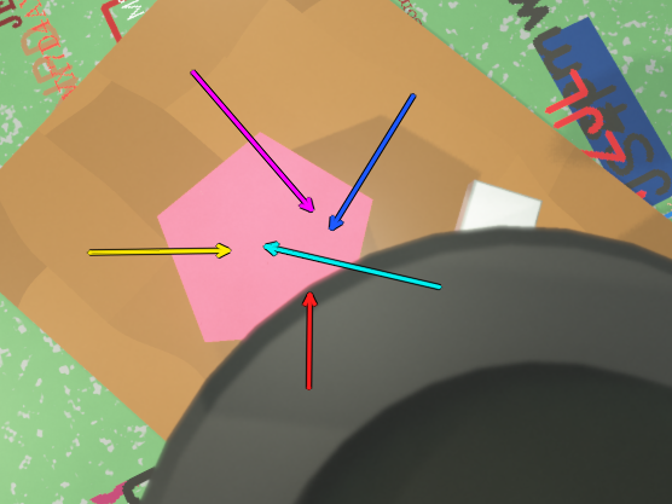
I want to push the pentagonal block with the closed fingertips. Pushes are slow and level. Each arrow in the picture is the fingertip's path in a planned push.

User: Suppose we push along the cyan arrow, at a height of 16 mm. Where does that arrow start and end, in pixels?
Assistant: From [439, 287] to [266, 246]

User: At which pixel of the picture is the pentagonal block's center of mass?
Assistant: [273, 246]

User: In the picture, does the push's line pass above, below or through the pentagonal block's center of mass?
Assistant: Through it

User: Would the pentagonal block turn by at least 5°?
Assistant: No
